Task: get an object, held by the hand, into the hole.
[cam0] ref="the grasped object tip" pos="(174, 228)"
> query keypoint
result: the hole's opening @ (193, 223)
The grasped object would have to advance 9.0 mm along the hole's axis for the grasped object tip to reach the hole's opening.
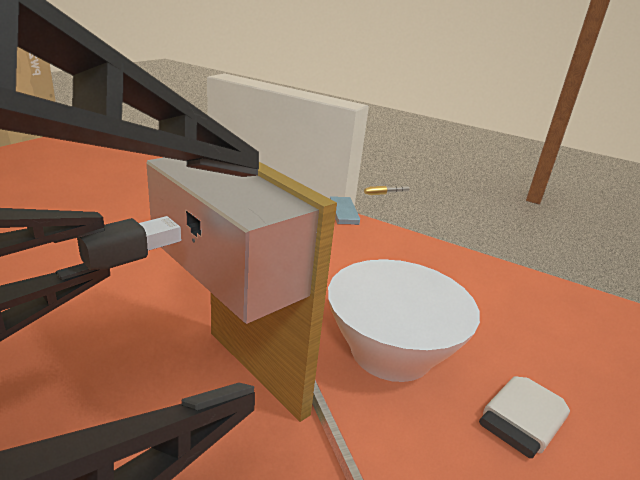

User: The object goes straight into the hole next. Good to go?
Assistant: Yes. It's lined up and straight, so push it straight in.
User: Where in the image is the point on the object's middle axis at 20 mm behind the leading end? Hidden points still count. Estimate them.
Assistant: (127, 240)
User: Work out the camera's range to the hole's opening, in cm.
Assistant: 21.9 cm
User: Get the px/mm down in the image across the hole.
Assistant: 2.3
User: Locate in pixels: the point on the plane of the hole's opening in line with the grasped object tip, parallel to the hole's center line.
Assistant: (193, 223)
